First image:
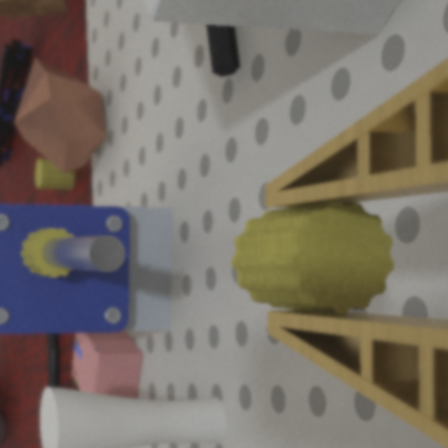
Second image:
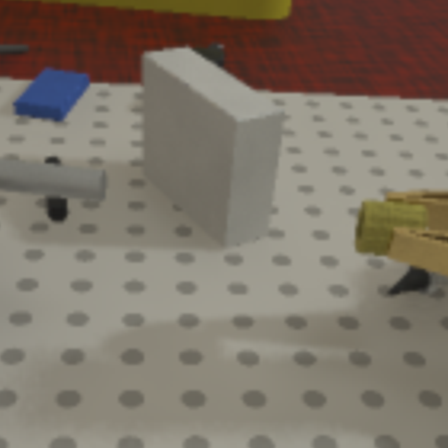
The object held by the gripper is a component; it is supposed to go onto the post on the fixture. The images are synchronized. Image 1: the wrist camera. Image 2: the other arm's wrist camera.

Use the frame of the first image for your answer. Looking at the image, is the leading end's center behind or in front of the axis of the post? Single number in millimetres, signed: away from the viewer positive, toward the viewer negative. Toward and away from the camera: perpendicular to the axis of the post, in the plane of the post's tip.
3.2
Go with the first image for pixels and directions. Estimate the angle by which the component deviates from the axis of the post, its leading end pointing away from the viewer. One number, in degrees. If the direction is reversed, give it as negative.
-1
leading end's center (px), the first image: [276, 258]
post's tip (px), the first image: [107, 253]
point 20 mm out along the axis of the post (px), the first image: [138, 254]
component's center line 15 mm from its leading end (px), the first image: [341, 257]
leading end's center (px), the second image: [360, 226]
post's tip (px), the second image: [103, 186]
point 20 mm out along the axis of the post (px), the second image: [179, 194]
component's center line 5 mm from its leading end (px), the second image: [379, 228]
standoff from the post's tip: 67.9 mm
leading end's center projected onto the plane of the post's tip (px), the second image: [103, 197]
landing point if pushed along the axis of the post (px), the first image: [120, 254]
